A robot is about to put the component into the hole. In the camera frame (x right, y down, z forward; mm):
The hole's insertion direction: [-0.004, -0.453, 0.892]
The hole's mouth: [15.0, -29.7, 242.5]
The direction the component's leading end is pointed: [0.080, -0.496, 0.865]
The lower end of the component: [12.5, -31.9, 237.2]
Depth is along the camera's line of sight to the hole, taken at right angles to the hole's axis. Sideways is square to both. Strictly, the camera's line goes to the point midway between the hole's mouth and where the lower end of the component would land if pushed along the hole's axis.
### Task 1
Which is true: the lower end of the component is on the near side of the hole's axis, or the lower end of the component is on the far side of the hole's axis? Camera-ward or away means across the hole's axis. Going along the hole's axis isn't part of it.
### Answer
Near side
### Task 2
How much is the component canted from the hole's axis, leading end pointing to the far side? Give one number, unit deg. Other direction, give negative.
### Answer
-2.0
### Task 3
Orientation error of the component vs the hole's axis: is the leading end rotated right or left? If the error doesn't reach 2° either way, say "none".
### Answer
Right
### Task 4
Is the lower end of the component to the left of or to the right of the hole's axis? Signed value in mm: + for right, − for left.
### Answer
-2
